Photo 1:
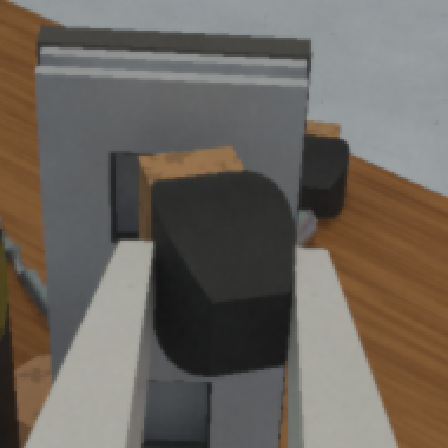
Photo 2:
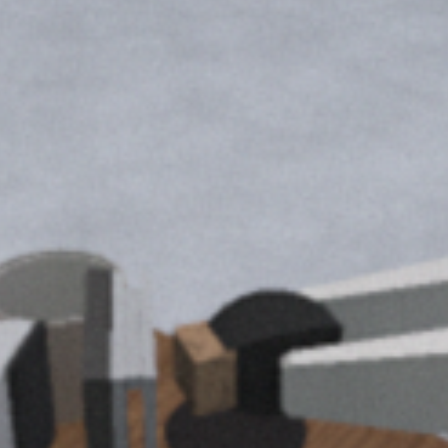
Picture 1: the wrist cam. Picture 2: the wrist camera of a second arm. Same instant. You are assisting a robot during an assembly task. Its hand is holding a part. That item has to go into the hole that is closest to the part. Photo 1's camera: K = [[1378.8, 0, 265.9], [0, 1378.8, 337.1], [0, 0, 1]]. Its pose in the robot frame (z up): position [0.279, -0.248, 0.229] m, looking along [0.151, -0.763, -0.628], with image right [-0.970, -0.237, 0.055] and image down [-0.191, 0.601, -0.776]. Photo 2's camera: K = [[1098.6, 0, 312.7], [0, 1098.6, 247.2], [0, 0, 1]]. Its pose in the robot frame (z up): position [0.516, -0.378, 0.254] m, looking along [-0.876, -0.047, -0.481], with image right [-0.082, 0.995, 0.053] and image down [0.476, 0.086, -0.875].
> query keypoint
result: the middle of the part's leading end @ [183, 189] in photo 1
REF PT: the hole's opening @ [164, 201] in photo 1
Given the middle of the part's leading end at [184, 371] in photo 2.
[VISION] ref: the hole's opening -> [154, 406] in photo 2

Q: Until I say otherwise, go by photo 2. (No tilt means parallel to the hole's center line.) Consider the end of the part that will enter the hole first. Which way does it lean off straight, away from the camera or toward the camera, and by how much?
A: Toward the camera, 14°
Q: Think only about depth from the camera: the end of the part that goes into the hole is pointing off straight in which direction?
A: Toward the camera
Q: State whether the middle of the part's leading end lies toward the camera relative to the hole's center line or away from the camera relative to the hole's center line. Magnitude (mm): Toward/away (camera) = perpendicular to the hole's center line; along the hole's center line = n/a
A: Toward, 1.3 mm
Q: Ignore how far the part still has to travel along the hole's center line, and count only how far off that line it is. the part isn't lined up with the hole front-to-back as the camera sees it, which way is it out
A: forward, toward the camera
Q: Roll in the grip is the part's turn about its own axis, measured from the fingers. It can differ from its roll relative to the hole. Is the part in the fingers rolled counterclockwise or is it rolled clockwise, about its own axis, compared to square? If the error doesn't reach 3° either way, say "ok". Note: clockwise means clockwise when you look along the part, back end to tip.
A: ok
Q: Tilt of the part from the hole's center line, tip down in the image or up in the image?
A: Down
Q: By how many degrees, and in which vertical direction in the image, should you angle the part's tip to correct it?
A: 10° up
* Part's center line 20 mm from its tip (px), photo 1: [218, 267]
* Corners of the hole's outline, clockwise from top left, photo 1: [113, 155], [216, 160], [213, 244], [115, 240]
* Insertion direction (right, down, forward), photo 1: [0.00, -0.63, 0.78]
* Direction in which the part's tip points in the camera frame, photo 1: [-0.29, -0.62, 0.73]
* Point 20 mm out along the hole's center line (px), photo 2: [248, 401]
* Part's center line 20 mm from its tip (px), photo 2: [270, 352]
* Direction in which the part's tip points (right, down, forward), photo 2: [-0.90, 0.17, -0.41]
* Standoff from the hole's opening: 6.4 mm
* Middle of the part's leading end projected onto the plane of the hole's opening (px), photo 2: [153, 372]
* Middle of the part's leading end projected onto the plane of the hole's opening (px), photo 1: [185, 166]
